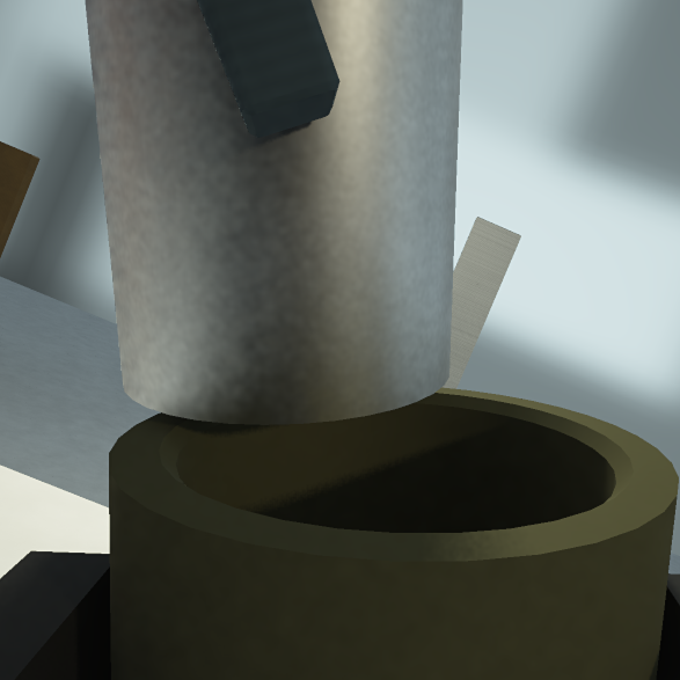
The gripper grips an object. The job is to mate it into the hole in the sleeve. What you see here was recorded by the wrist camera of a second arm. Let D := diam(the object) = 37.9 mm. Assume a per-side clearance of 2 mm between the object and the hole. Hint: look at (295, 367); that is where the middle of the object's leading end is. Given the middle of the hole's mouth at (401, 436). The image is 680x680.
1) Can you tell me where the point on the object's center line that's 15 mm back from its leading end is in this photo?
(291, 243)
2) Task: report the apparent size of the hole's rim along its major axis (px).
440 px
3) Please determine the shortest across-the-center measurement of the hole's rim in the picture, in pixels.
131 px
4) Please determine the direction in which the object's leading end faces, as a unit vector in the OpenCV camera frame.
[-0.03, 0.97, 0.25]
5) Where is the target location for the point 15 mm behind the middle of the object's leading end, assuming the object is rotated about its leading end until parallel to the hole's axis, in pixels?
(298, 243)
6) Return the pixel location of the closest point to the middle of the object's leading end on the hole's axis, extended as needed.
(403, 400)
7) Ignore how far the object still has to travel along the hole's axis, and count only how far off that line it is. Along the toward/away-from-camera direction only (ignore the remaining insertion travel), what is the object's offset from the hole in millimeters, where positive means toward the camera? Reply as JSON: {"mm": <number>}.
{"mm": -16.4}
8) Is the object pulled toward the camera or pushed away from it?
pushed
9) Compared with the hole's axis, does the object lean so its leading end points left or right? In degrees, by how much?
right, 3°
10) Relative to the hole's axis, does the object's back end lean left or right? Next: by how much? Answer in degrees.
left, 3°
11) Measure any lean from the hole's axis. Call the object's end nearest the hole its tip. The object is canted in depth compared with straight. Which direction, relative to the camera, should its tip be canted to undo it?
Toward the camera
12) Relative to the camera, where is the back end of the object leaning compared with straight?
Toward the camera
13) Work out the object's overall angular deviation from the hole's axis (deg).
7°
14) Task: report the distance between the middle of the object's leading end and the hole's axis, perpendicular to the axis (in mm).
20.3 mm
